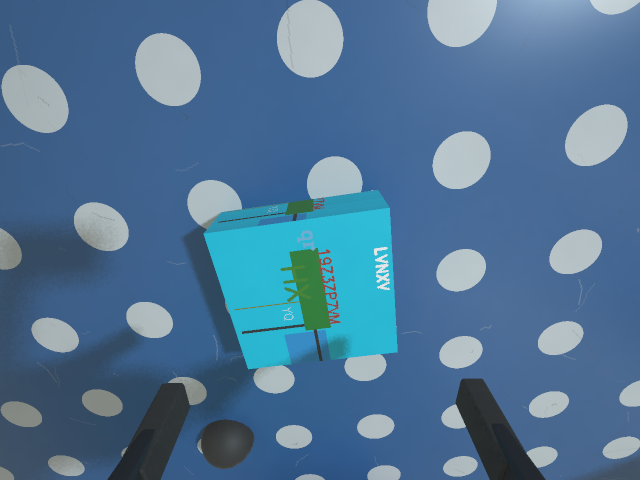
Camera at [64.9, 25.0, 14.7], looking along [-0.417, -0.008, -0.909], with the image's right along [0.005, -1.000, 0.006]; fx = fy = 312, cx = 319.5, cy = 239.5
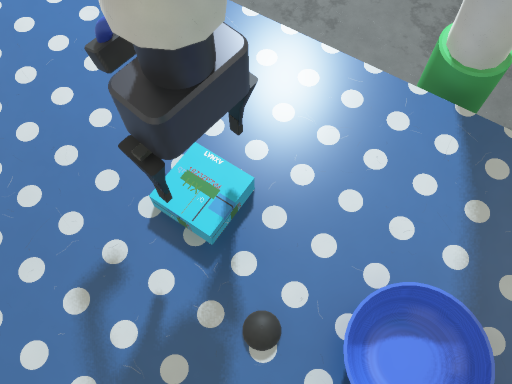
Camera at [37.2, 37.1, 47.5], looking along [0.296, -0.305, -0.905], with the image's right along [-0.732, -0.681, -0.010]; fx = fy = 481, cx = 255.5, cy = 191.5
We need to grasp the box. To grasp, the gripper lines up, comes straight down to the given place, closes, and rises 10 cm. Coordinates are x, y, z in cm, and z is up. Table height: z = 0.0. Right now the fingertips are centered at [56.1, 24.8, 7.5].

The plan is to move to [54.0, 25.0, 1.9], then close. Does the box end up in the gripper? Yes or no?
Yes

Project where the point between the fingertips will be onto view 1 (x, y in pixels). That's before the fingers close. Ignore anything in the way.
[316, 328]

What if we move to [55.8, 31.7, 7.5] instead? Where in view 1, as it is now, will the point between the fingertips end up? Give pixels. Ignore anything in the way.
[115, 399]

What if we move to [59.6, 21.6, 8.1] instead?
[448, 320]

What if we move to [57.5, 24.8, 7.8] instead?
[325, 368]

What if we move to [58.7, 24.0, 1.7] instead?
[339, 243]

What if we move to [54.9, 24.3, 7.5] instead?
[338, 418]

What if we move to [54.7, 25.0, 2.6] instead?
[318, 325]
